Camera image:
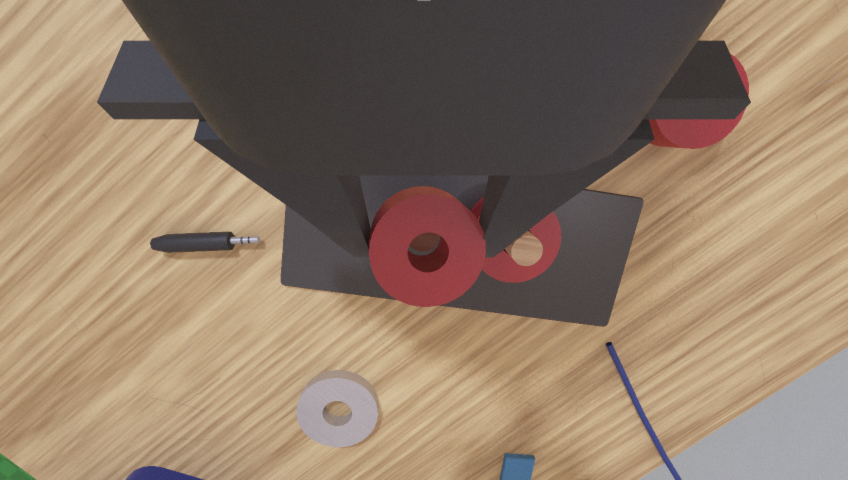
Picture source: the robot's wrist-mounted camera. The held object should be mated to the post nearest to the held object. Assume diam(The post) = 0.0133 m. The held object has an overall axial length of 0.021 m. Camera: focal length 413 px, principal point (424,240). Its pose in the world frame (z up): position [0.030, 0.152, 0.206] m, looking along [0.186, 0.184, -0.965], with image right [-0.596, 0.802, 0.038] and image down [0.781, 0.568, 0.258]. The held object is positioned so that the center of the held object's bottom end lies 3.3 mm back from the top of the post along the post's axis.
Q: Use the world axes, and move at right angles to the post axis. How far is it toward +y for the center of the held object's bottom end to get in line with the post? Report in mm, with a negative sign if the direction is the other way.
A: 0.4
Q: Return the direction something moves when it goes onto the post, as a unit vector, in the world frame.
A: [0.00, 0.00, -1.00]
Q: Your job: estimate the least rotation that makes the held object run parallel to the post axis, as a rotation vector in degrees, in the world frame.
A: [4, 3, 0]
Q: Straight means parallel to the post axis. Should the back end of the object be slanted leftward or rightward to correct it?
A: It should be slanted leftward.
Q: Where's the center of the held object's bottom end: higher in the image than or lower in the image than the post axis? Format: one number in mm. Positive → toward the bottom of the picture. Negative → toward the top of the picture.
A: -0.2
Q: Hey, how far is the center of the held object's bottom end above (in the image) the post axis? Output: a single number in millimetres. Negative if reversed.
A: 0.2
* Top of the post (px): (422,236)
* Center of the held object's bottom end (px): (421,237)
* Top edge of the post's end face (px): (422,220)
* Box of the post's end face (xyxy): [406, 220, 438, 251]
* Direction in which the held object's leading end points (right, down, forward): [-0.11, -0.26, 0.96]
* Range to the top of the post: 17.0 cm
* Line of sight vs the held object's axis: 16 deg
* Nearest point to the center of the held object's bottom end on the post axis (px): (422,238)
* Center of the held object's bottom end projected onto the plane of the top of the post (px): (421,235)
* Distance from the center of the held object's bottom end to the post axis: 0.4 mm
